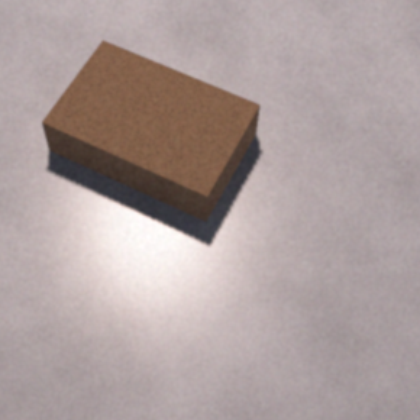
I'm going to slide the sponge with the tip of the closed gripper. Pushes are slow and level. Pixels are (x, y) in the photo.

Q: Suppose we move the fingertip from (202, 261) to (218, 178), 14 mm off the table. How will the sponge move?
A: It slides, and turns counterclockwise by about 20° (seen from above).
